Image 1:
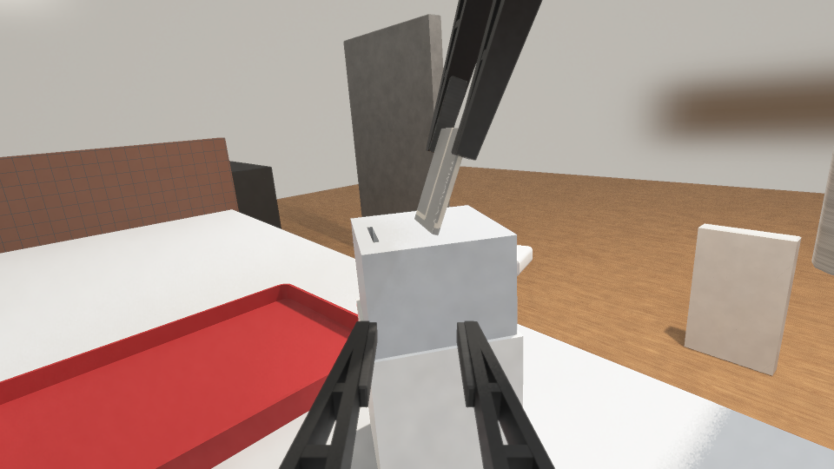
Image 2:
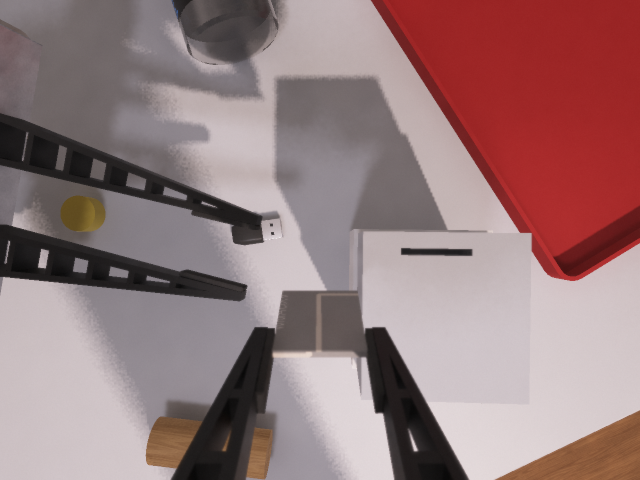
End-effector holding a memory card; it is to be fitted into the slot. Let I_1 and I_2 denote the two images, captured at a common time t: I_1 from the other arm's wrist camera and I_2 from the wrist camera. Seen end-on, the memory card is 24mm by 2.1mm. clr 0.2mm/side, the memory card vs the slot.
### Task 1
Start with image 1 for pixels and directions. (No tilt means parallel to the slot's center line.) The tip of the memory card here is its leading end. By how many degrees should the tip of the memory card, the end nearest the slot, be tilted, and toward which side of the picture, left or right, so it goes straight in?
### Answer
21° to the right

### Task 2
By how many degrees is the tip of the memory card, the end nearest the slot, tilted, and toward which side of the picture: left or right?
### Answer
21° to the left

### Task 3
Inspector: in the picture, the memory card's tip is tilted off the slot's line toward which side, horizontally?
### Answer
Left

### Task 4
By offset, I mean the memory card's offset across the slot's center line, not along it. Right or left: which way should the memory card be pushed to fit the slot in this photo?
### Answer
It should be pushed to the left.

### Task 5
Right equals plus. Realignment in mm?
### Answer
-18.9 mm

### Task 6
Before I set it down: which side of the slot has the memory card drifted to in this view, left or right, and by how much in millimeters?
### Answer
Right, 18.9 millimeters

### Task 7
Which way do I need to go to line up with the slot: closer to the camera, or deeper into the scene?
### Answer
Deeper into the scene.

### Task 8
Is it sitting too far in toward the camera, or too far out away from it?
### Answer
Too far in toward the camera

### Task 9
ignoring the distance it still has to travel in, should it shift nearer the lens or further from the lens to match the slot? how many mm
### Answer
further from the lens, 37.1 mm

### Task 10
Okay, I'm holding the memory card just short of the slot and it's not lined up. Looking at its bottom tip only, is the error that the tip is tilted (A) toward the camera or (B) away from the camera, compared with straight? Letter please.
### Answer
A

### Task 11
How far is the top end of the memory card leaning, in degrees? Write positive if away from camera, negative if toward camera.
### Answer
+6°
